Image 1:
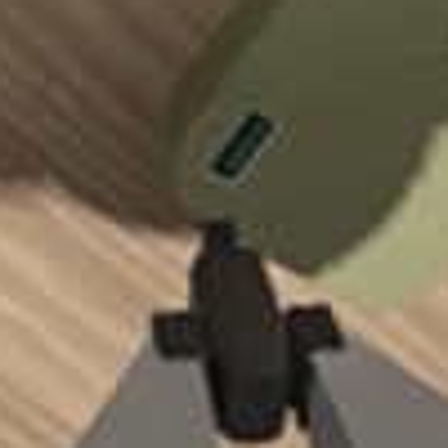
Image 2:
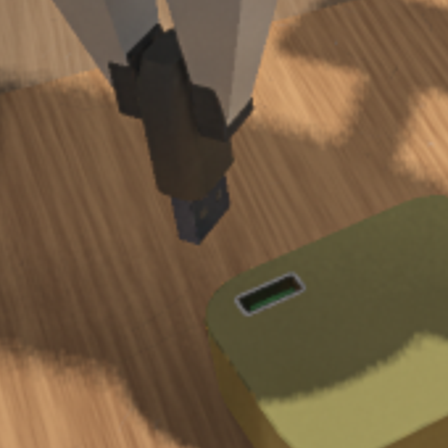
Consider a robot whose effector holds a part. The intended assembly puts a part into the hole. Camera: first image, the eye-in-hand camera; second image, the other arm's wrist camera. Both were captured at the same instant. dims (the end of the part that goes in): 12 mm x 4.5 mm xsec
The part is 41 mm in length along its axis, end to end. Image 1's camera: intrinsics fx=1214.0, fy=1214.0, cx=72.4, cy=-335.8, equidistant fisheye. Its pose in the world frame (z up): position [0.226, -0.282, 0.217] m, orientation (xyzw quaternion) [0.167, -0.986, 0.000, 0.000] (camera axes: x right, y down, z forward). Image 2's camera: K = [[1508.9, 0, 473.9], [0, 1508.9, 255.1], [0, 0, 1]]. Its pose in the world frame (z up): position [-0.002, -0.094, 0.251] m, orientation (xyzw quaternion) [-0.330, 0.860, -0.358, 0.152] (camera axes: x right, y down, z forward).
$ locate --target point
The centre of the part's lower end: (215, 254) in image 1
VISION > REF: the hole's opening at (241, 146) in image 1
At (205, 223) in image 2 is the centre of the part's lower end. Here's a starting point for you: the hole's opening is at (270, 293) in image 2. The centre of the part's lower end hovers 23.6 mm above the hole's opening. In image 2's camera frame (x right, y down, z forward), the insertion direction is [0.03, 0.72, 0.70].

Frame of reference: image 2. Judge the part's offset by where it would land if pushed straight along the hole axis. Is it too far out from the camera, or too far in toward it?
Too far in toward the camera, 1.8 mm.
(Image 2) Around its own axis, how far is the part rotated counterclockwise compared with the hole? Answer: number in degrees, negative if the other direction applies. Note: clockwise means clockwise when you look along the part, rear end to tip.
+34
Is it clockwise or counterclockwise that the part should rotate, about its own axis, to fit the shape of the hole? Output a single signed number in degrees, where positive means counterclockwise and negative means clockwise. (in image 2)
-34
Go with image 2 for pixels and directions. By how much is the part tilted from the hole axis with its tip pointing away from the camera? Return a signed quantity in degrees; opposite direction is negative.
0
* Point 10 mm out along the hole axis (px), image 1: (250, 170)
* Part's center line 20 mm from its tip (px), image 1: (233, 322)
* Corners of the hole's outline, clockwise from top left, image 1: (252, 108), (277, 123), (231, 183), (206, 168)
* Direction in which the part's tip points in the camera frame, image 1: [-0.01, 0.01, 1.00]
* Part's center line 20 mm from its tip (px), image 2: (189, 141)
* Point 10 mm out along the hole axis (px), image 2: (264, 258)
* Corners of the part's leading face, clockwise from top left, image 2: (211, 200), (231, 206), (199, 246), (178, 240)
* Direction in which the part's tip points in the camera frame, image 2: [0.02, 0.72, 0.69]
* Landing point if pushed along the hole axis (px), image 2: (223, 309)
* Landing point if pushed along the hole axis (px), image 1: (199, 188)
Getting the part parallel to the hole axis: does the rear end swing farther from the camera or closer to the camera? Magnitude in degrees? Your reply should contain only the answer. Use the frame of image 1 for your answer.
0 deg
